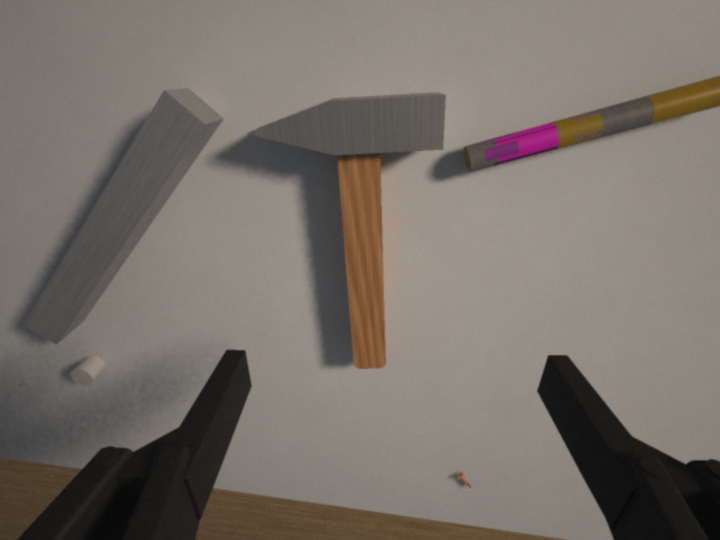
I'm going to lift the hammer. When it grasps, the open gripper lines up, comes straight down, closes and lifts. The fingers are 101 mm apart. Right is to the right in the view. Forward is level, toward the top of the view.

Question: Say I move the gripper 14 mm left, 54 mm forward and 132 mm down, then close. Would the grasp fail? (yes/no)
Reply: yes

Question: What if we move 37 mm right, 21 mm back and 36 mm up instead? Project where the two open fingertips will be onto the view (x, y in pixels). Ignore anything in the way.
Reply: (353, 514) and (713, 523)

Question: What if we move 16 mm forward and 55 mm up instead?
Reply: (156, 506) and (680, 518)
